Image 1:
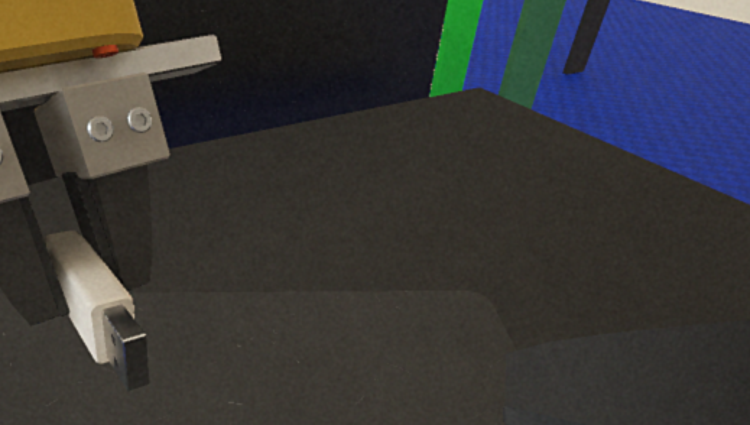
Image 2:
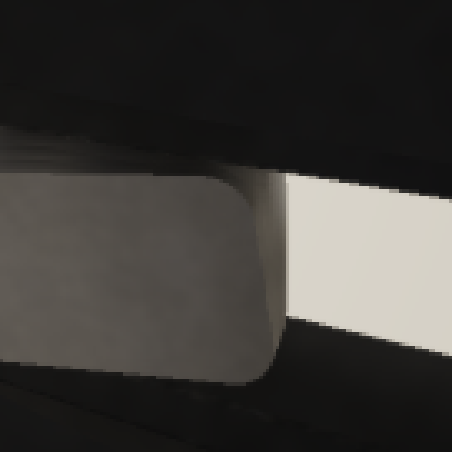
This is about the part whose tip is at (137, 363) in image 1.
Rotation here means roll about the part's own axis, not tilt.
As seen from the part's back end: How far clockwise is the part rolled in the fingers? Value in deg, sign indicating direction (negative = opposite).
-7
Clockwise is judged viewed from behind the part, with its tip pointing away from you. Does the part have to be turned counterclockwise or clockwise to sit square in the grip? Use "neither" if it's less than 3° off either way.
Clockwise
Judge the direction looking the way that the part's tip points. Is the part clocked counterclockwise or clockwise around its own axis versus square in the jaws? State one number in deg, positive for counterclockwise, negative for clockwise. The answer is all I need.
+7
